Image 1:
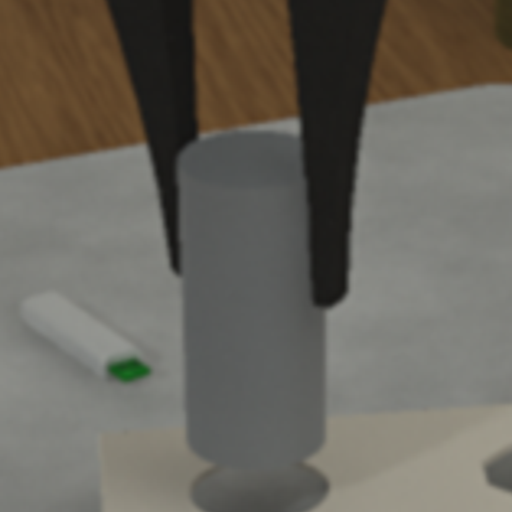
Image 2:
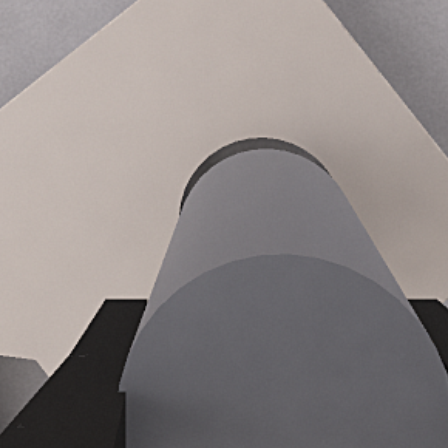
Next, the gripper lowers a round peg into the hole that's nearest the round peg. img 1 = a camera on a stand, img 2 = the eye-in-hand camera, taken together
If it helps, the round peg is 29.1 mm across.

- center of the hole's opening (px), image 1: [259, 489]
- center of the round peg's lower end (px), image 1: [256, 436]
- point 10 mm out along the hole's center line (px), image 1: [257, 446]
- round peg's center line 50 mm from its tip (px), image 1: [252, 213]
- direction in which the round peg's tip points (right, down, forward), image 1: [0.02, 0.85, 0.53]
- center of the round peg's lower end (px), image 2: [266, 238]
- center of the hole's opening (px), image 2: [261, 220]
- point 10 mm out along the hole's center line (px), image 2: [264, 234]
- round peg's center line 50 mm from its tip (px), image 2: [278, 367]
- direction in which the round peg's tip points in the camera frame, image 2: [0.06, 0.00, 1.00]
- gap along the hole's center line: 12 mm
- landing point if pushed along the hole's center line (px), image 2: [262, 220]
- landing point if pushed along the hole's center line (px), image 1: [258, 489]
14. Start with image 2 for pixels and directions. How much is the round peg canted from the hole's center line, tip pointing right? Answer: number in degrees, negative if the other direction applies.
+2.1
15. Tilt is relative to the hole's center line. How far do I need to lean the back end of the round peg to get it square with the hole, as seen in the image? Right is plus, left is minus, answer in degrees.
2.1°
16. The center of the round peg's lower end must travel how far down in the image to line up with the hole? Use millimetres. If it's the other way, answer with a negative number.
0
